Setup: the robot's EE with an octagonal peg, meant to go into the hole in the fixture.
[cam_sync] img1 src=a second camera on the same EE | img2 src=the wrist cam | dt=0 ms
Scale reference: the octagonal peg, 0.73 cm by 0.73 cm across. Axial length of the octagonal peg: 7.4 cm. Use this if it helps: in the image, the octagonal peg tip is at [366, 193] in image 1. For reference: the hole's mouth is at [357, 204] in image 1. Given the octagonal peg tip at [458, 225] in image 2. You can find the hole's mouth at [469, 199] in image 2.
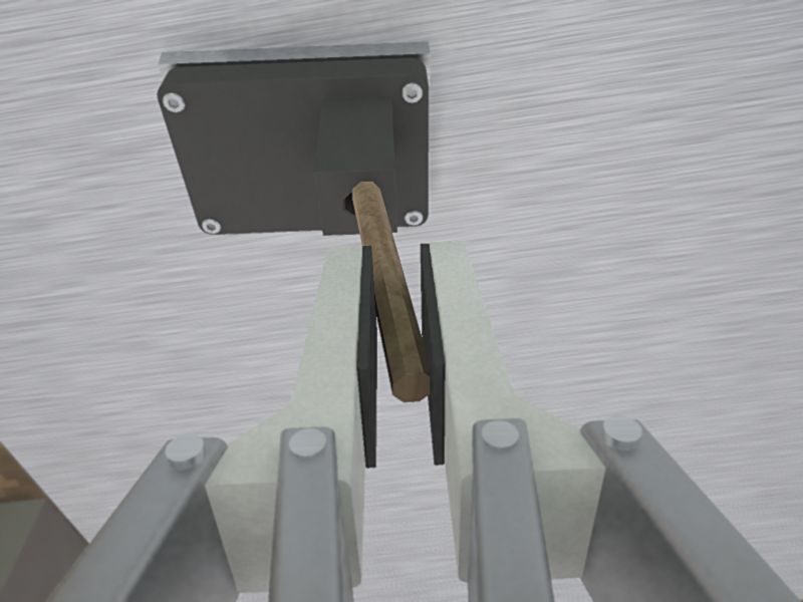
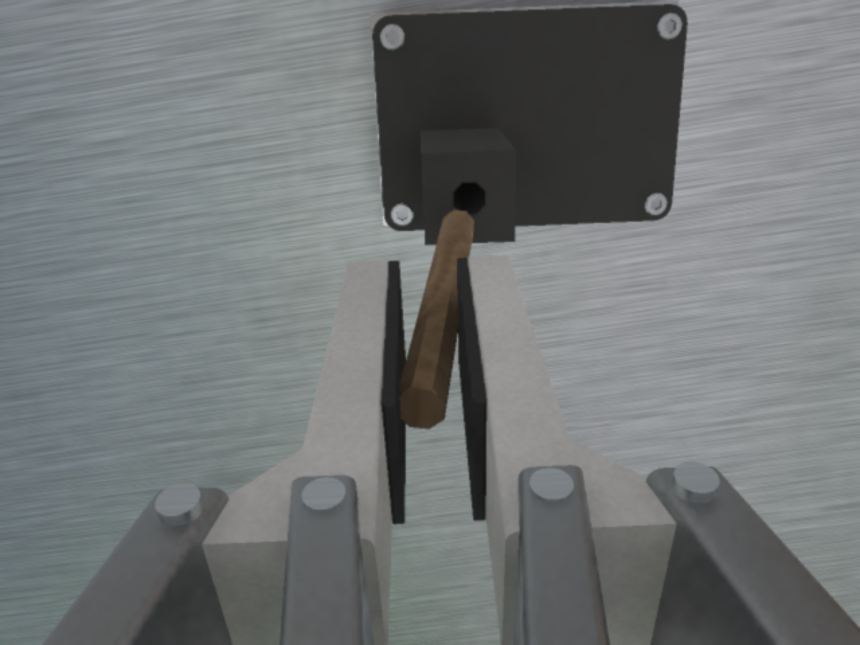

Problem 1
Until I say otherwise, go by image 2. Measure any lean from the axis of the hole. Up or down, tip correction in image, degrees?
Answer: Down 7°
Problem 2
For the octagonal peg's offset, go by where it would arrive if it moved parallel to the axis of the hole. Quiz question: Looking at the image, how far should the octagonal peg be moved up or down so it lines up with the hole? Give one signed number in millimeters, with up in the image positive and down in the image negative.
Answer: +5.5 mm
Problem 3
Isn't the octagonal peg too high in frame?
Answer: No
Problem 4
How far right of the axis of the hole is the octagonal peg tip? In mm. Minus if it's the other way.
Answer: -2.6
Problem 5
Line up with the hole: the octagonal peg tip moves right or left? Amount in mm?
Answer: 2.6 mm right
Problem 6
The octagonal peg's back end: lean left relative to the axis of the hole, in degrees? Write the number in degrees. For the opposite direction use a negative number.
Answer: 7
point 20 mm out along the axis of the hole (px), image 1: [355, 250]
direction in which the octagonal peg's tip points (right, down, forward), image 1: [-0.16, -0.60, 0.78]
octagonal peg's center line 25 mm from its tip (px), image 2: [449, 269]
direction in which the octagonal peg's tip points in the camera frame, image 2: [0.10, -0.48, 0.87]
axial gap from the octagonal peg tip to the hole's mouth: 2.7 mm
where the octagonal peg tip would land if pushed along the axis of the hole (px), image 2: [457, 222]
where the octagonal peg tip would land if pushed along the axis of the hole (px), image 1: [366, 187]
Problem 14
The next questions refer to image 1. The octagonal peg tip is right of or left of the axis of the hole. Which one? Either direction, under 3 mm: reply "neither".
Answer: neither
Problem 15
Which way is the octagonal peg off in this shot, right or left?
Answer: It's off to the right.
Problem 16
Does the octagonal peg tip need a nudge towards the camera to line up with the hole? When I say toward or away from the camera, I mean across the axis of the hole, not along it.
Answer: no
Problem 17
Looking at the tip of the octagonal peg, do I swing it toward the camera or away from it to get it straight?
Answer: Toward
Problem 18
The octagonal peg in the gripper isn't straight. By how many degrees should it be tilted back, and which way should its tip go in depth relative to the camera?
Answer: 7°, tip toward the camera
